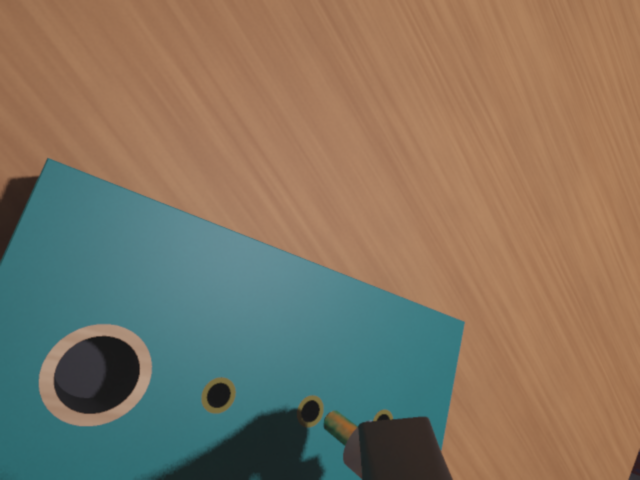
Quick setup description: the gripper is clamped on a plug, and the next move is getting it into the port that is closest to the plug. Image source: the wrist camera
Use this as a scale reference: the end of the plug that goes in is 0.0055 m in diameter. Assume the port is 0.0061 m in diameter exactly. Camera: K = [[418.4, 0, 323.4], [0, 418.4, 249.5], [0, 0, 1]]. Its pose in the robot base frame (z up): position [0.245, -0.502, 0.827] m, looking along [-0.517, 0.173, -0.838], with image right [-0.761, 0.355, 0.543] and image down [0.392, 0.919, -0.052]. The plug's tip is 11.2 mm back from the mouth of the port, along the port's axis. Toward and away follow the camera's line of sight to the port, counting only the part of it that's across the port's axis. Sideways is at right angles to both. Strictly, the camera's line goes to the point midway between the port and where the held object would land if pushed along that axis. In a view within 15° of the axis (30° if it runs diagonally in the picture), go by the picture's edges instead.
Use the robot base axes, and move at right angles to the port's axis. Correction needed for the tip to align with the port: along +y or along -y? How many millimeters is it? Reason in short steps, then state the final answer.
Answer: Move toward the bottom of the picture ≈ 0.5 mm, along [0.83, 0.56, 0.00]
Move to the far side ≈ 1.6 mm, along [-0.56, 0.83, 0.00]
y: 0.5 × 0.56 + 1.6 × 0.83 = 1.6 mm
So: 1.6 mm +y
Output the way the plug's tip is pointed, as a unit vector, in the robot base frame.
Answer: [0.04, -0.35, -0.94]
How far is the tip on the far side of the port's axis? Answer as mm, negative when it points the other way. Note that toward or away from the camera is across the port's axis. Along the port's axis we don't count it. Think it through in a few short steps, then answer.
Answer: Tip at (329, 418), port at (310, 411)
Gap along the axis ≈ 11.2 mm
Pushed straight in, it lands at (307, 407)
Its miss has a component of 4.9 px to the near side
Scale that way ≈ 2.96 px/mm
Offset = 4.9 / 2.96 = 1.7 mm
So: -1.7
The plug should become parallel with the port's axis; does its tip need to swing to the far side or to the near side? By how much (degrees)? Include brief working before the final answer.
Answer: If it were straight, the plug would be seen about 38° from end-on
It's seen about 57° from end-on
Its rear end leans 57 - 38 = 19° to the far side, so its tip points to the near side
So: 19° to the far side
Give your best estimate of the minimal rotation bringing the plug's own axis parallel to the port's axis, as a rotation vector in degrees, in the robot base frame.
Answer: [21, 3, 0]
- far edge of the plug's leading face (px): (333, 420)
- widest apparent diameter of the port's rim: 23 px
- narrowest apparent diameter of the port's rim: 18 px
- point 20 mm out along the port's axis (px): (353, 433)
